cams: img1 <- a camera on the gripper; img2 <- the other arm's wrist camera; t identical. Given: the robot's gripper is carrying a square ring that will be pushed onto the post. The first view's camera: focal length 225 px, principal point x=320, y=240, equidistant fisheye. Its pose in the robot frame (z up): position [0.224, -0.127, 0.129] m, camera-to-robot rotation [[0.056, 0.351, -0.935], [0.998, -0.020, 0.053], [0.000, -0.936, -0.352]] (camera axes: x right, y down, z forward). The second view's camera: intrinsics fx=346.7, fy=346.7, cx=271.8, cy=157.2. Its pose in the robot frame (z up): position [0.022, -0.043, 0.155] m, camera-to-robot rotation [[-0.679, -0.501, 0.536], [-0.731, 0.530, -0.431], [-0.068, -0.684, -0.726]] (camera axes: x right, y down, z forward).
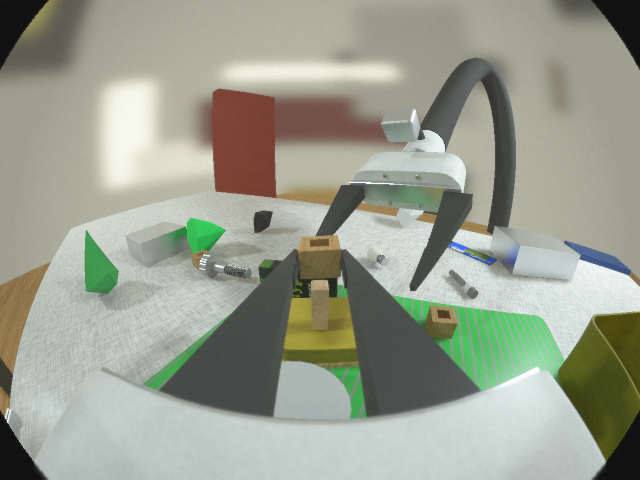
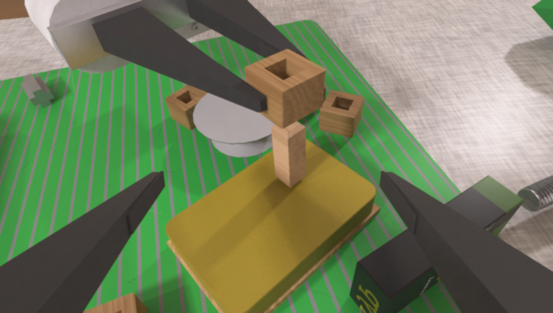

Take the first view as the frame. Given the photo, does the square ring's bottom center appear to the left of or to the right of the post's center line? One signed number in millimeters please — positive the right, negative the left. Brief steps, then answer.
Bottom at x=320, y=269, post at x=319, y=282
Gap along the axis ≈ 10.1 mm
Pushed straight on, it lands at x=320, y=283
Its miss has a component of 1.1 px to the right
Scale that way ≈ 1.63 px/mm
Offset = 1.1 / 1.63 = 0.7 mm
Final answer: 0.7

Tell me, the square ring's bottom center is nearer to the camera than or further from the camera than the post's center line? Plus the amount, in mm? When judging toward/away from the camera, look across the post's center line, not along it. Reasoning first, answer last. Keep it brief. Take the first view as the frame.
The first view: bottom at x=320, y=269, post at x=319, y=282
The second view: bottom at x=284, y=105, post at x=288, y=123
Let g be the gap along the axis, d the offset away from the first view's camera, and s the offset to the right in the first view
s ≈ 0.7 mm
In the first view it looks 8.2 mm out along the axis: 0.85 g + 0.52 d = 8.2
In the second view it looks 7.7 mm out along the axis: 0.75 g - 0.51 d - 0.42 s = 7.7
Solving: g = 10.1 mm, d = -0.8 mm
Final answer: 0.8 mm nearer
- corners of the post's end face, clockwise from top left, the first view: x=314, y=280, x=325, y=279, x=325, y=285, x=314, y=285
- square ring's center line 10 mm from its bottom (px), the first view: x=319, y=253
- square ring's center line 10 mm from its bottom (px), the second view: x=284, y=84
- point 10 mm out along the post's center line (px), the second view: x=287, y=105
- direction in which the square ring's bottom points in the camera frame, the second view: [0.03, 0.71, 0.70]
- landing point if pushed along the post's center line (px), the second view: x=285, y=123
